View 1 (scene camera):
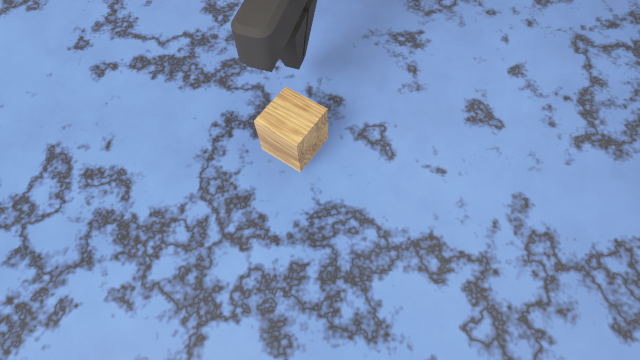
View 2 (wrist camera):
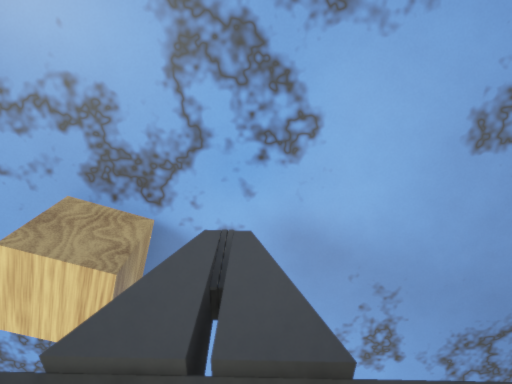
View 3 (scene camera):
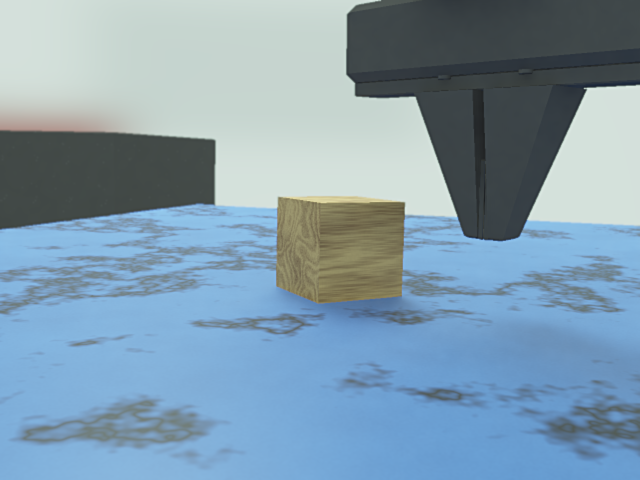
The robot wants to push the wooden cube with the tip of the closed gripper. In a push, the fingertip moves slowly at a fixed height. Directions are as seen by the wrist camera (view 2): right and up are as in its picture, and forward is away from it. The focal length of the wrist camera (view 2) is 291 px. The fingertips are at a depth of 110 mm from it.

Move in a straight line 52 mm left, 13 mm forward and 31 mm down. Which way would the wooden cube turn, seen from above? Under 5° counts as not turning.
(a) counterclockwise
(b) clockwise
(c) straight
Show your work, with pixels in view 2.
The push goes from [228, 243] to [109, 310].
In view 2, it goes mostly left.
The center of mass is at [84, 268]. Projected to the push's height, it's at [73, 281].
The push's line passes below the center of mass.
Pushing left, below the center of mass, turns it clockwise.
Answer: b

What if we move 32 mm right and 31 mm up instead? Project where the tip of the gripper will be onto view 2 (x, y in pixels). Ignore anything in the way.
[314, 162]

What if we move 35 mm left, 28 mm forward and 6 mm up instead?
[160, 220]

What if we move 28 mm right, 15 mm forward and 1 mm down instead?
[297, 239]

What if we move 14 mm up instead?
[228, 206]

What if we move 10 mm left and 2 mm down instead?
[202, 248]
